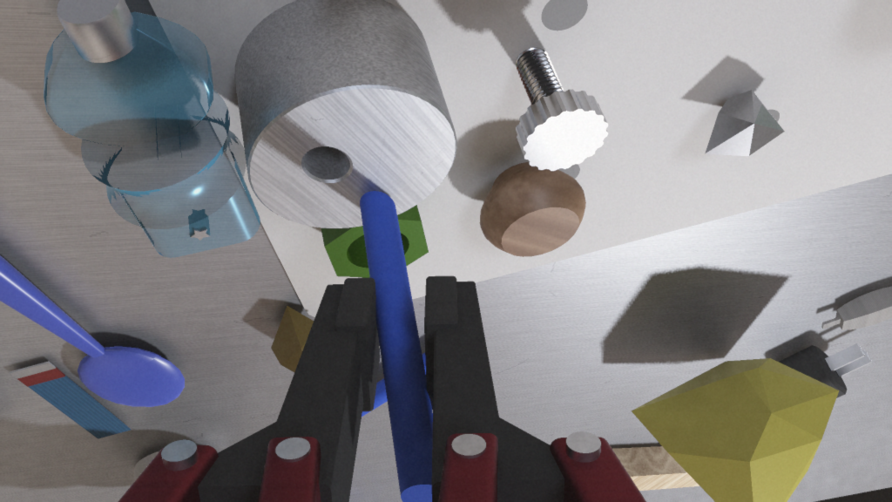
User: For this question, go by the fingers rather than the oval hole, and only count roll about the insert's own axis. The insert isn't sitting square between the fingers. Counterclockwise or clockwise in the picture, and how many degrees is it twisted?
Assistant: Counterclockwise, 25°
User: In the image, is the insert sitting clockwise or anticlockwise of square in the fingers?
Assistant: anticlockwise
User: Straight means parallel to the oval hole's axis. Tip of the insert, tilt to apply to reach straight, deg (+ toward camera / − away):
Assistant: 7°
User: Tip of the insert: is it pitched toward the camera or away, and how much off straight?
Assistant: Away, 7°
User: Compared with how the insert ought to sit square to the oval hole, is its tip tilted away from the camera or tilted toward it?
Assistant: Away from the camera
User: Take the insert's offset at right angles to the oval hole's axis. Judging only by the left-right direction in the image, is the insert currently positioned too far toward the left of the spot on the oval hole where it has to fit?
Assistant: No
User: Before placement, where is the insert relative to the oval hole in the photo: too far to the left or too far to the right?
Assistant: It's too far to the right.
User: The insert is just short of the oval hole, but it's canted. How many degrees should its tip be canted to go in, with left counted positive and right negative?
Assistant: +3°
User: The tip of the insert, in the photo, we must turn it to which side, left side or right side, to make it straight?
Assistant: left
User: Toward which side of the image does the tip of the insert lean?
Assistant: Right
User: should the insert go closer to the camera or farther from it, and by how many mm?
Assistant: closer to the camera, 15.7 mm
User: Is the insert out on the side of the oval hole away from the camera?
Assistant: Yes
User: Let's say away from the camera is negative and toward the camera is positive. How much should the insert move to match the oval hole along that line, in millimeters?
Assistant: +15.7 mm
